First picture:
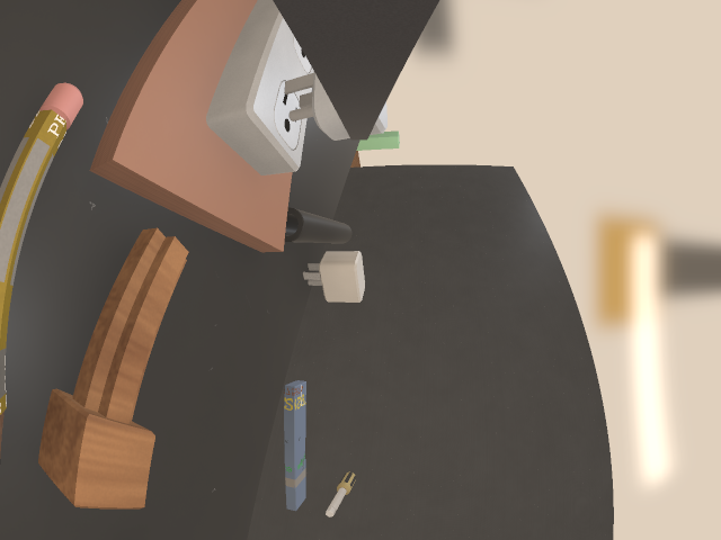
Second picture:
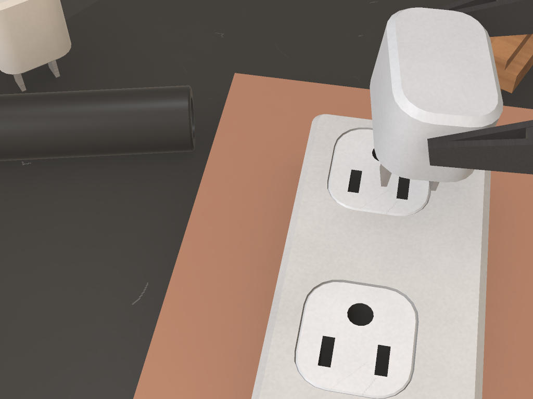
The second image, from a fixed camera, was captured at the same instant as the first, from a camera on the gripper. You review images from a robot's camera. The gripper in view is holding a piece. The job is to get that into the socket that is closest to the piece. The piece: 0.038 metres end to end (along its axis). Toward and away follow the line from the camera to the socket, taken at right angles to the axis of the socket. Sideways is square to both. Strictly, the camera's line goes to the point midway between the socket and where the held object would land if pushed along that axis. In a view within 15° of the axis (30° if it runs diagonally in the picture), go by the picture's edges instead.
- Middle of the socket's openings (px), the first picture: (289, 115)
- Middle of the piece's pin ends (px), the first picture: (291, 104)
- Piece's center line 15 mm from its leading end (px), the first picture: (324, 96)
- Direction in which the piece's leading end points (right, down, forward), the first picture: [-0.95, 0.02, 0.31]
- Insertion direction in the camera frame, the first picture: [-0.98, 0.00, 0.19]
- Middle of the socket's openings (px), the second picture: (381, 169)
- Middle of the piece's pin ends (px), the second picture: (405, 164)
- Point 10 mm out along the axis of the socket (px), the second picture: (384, 144)
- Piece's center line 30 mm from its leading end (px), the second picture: (435, 83)
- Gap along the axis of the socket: 4 mm
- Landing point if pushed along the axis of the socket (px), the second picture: (404, 173)
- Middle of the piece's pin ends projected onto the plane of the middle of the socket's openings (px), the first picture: (284, 106)
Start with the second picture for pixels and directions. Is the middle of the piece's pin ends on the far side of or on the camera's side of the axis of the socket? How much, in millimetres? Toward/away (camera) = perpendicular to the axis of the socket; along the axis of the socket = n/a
0 mm
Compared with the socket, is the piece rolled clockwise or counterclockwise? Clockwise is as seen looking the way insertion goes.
Counterclockwise
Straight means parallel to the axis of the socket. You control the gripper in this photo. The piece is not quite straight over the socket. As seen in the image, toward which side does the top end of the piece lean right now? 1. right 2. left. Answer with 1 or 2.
1
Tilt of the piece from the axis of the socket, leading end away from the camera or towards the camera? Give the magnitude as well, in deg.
0.0°
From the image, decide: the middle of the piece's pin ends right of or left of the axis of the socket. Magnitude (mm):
Right, 6 mm
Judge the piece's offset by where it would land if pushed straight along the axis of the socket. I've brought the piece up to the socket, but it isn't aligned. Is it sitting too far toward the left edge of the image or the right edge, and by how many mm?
The right edge, 6 mm
